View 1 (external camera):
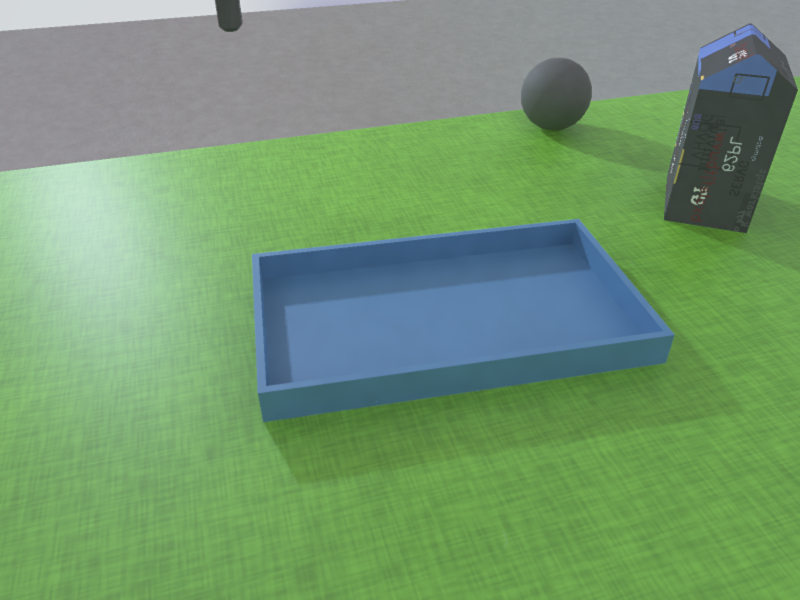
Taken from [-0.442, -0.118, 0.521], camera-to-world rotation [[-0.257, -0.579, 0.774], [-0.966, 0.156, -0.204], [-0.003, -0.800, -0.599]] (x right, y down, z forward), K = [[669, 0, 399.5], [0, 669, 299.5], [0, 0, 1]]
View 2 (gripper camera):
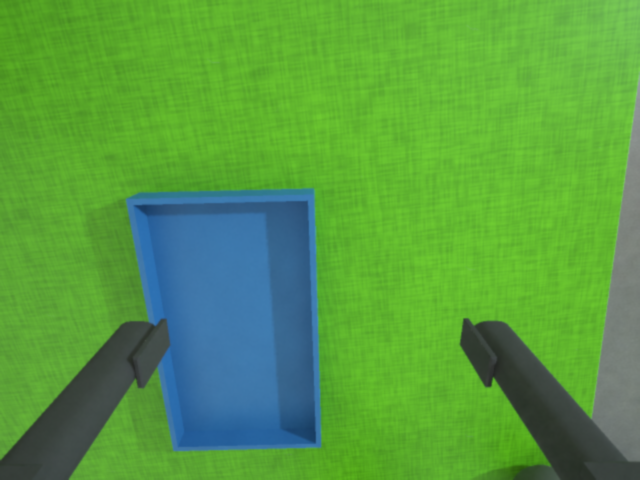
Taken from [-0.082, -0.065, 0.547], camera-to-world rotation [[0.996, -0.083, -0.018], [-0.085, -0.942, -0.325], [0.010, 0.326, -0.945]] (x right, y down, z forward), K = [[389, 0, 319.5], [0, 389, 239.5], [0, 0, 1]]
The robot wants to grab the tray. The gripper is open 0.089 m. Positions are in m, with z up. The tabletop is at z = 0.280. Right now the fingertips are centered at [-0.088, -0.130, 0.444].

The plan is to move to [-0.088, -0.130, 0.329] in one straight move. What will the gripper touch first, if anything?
Nothing

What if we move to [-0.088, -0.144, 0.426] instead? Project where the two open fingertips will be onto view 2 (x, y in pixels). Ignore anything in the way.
[195, 340] and [442, 339]

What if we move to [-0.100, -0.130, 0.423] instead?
[155, 301] and [405, 301]
